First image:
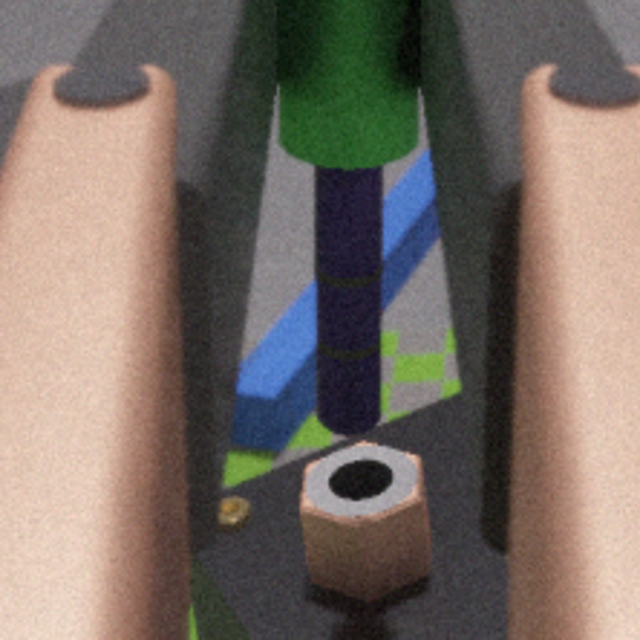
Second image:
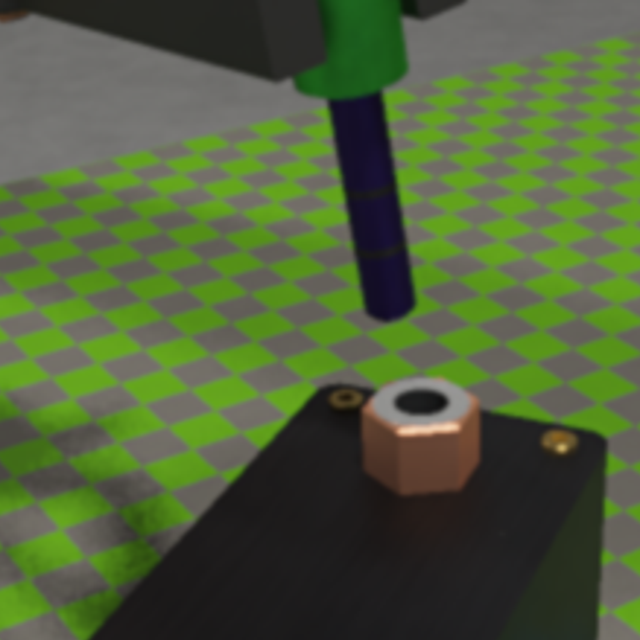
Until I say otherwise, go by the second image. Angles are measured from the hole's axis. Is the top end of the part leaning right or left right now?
Left
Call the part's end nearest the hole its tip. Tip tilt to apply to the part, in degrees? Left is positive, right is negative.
+7°
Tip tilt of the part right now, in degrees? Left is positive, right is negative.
-7°
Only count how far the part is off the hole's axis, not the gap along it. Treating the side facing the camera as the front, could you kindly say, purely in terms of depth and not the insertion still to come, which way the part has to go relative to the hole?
Toward the front
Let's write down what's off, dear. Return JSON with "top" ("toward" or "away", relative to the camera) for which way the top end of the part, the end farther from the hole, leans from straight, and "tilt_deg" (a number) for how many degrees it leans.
{"top": "toward", "tilt_deg": 2}
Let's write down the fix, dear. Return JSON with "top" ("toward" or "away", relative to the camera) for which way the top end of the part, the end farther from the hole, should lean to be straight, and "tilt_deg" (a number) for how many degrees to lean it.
{"top": "away", "tilt_deg": 2}
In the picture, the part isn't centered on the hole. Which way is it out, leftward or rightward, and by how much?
Leftward, 3.3 mm
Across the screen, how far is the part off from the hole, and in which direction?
3.3 mm to the left
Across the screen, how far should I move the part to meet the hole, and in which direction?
3.3 mm to the right
